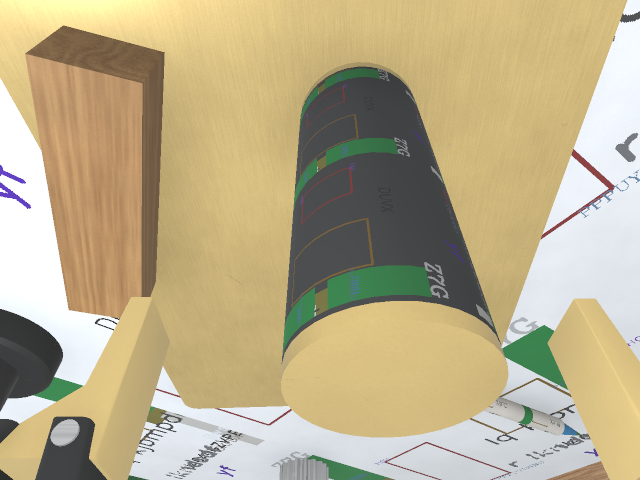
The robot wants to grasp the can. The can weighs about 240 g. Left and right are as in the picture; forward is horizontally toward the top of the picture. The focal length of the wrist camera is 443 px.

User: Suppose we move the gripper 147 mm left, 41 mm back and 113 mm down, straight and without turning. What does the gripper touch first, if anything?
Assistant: The can

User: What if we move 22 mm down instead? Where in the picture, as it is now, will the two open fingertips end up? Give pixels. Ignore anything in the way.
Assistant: [182, 258] and [528, 258]

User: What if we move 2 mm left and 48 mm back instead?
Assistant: [190, 412] and [497, 413]
